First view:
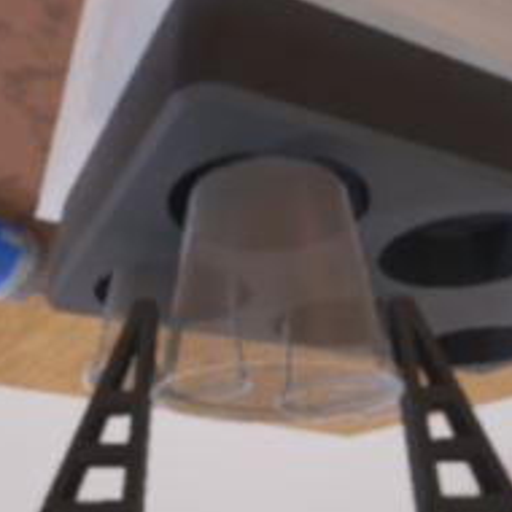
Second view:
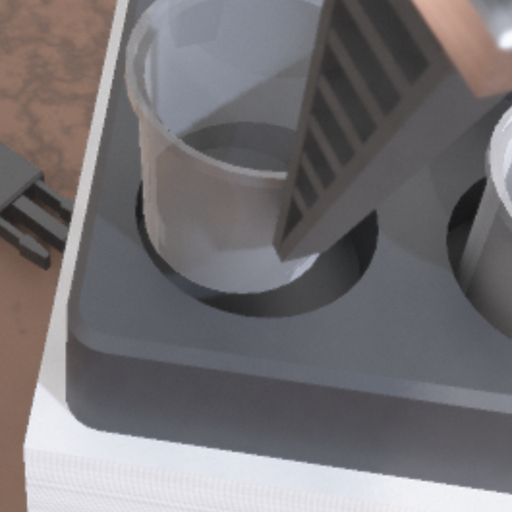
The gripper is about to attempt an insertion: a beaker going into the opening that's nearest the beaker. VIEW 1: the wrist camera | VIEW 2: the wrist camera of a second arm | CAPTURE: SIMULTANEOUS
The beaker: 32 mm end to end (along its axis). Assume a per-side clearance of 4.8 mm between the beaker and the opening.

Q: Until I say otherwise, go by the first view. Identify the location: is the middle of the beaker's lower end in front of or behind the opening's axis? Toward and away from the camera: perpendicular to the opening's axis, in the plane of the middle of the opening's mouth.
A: In front

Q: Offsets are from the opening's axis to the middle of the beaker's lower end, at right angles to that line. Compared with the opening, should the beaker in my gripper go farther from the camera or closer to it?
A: It should go farther from the camera.

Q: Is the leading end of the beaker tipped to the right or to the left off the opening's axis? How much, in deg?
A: 0°
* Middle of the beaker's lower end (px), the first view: [268, 200]
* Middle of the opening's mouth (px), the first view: [268, 206]
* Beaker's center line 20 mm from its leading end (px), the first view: [273, 312]
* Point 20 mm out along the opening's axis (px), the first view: [272, 315]
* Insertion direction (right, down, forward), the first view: [-0.01, -0.78, 0.63]
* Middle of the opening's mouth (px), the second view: [256, 214]
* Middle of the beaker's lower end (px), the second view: [235, 217]
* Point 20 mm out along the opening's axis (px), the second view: [277, 127]
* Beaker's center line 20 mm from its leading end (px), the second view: [254, 129]
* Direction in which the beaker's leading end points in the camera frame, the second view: [-0.03, 0.54, 0.84]
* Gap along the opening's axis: 0.8 mm
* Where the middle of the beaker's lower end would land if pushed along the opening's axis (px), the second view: [234, 220]
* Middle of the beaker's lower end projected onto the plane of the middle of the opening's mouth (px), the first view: [268, 196]

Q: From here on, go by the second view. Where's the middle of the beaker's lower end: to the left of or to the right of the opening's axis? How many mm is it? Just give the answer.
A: 3.1 mm left

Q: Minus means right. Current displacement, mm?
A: 3.1 mm
